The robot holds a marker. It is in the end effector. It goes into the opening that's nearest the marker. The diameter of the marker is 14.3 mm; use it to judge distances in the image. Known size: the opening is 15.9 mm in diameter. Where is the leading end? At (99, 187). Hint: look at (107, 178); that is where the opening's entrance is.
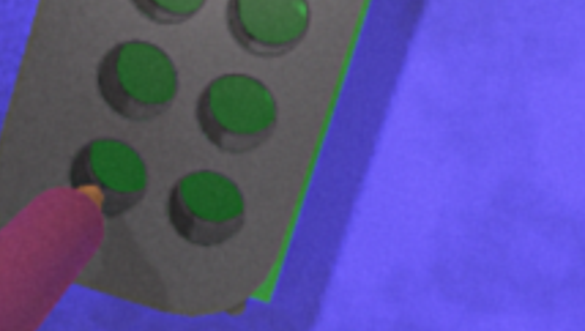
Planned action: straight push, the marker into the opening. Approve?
Yes. It's lined up and straight, so push it straight in.

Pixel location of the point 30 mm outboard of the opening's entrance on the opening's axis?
(74, 215)

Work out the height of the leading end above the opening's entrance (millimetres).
7.9 mm

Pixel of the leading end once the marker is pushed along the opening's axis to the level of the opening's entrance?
(107, 178)
